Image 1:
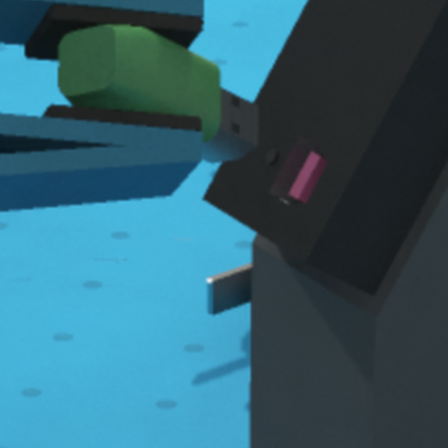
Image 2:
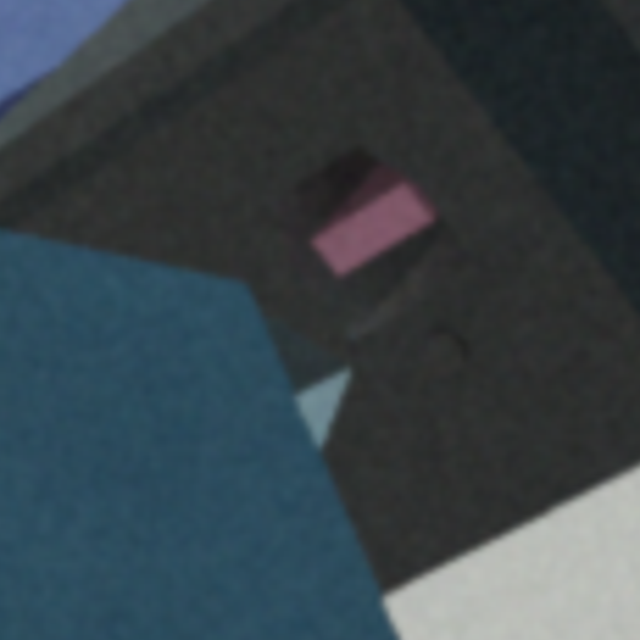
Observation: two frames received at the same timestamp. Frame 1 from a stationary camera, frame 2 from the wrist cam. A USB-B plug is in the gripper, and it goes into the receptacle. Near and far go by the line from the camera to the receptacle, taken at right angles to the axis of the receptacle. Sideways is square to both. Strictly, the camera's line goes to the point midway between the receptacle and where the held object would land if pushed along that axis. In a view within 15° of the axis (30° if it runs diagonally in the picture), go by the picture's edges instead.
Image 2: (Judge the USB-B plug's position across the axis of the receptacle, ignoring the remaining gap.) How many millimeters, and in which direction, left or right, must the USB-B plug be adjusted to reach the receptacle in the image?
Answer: 1.3 mm, left

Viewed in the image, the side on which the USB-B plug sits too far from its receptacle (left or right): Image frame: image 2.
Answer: Right

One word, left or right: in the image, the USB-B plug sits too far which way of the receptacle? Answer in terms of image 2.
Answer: right

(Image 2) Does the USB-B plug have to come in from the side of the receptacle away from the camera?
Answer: Yes

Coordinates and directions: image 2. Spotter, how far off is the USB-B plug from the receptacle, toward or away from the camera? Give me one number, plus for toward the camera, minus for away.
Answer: -1.5 mm

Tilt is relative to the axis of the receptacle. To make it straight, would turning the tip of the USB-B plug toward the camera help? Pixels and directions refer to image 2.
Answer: Yes

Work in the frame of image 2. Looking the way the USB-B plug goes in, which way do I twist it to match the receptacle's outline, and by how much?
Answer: Clockwise, 33°

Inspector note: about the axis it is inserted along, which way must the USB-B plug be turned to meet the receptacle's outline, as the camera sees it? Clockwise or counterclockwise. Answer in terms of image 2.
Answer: clockwise

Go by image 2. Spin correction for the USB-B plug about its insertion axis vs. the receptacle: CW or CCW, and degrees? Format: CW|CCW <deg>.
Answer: CW 33

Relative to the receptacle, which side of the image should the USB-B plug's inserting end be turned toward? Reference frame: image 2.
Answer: Left

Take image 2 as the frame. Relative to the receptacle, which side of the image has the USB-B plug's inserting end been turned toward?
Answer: Right
